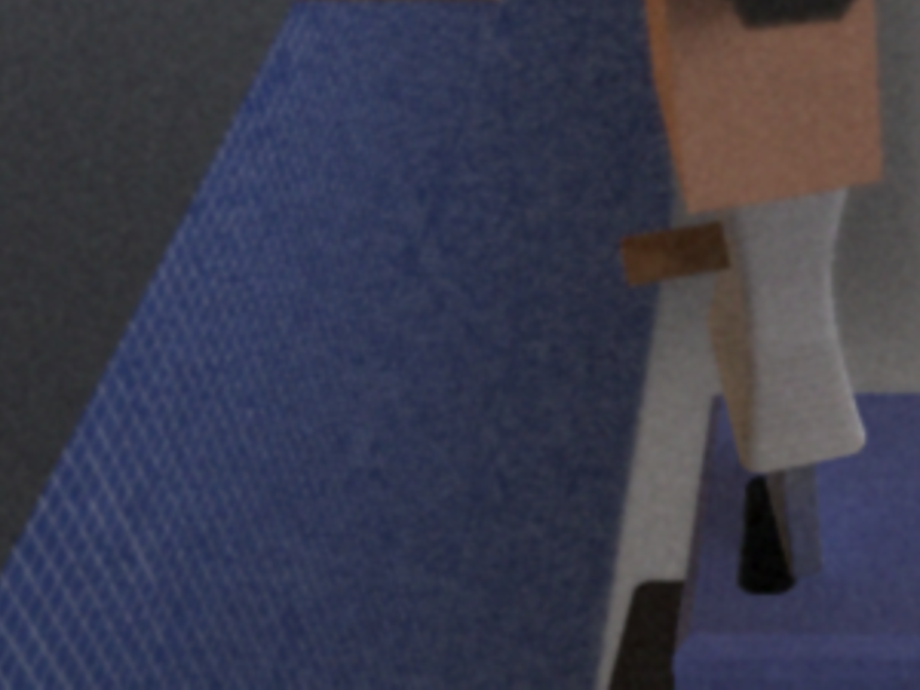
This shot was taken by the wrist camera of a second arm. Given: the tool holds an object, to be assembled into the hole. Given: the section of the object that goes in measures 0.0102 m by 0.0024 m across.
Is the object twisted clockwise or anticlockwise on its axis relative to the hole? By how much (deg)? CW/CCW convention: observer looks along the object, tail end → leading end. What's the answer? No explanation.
Anticlockwise, 14°
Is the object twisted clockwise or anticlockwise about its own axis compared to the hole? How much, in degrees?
Anticlockwise, 14°
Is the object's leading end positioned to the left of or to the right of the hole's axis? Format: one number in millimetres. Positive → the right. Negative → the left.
1.8
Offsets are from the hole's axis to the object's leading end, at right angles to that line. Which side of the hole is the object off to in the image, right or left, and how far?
Right, 1.8 mm
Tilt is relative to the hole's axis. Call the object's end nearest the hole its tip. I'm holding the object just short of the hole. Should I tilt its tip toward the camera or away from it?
Toward the camera.
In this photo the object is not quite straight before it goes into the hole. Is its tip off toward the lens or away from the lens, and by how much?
Away from the lens, 2°
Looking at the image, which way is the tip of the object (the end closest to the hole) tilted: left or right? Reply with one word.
right
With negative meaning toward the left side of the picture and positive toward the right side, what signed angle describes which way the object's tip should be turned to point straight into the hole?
-3°
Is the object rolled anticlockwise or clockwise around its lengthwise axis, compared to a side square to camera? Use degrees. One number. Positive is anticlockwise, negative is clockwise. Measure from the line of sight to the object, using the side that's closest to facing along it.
8
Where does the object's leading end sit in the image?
[793, 526]
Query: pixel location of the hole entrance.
[770, 531]
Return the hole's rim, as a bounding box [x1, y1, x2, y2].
[737, 477, 799, 591]
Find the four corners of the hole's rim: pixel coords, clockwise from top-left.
[749, 477], [799, 477], [792, 591], [737, 591]
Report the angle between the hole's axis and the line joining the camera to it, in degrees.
48°
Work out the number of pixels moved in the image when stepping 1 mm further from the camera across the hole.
9.8
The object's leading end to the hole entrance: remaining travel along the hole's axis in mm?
0.4 mm
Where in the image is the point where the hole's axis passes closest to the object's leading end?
[770, 527]
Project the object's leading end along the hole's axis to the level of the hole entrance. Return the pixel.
[794, 530]
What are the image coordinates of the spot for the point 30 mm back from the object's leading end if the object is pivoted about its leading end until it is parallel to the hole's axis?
[786, 166]
